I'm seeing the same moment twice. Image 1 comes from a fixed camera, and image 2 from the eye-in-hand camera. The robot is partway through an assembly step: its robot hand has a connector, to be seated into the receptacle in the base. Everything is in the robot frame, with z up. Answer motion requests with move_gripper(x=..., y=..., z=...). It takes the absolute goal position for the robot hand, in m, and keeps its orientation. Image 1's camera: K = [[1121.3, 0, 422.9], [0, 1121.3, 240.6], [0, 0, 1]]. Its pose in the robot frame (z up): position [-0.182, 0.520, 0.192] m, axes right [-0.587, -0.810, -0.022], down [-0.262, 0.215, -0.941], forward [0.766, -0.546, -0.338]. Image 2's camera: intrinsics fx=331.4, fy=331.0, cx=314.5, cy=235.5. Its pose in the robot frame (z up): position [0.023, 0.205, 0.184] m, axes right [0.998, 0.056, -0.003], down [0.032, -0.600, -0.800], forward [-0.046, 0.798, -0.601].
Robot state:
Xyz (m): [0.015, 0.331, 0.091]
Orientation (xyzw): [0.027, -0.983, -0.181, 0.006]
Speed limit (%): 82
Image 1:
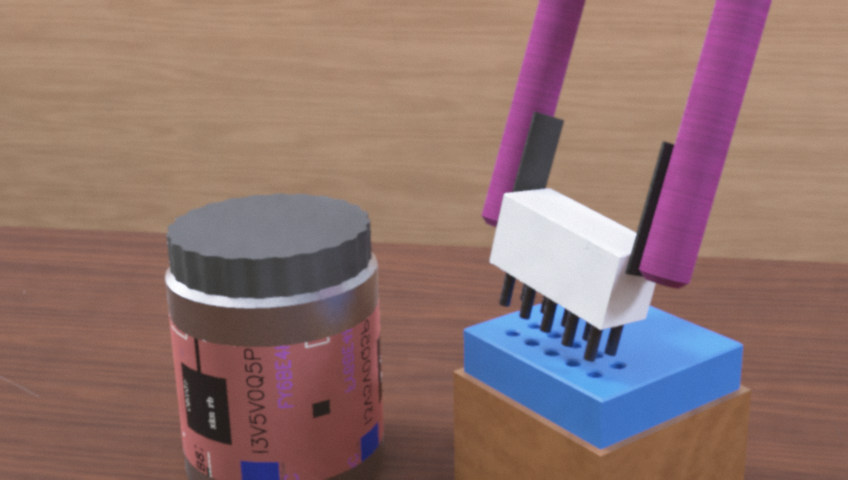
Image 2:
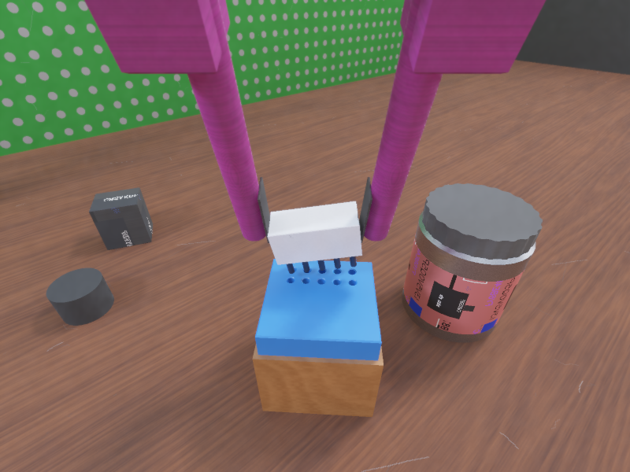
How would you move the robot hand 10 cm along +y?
move_gripper(x=0.015, y=0.431, z=0.091)

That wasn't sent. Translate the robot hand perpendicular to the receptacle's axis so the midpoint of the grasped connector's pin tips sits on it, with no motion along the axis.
move_gripper(x=0.015, y=0.328, z=0.091)
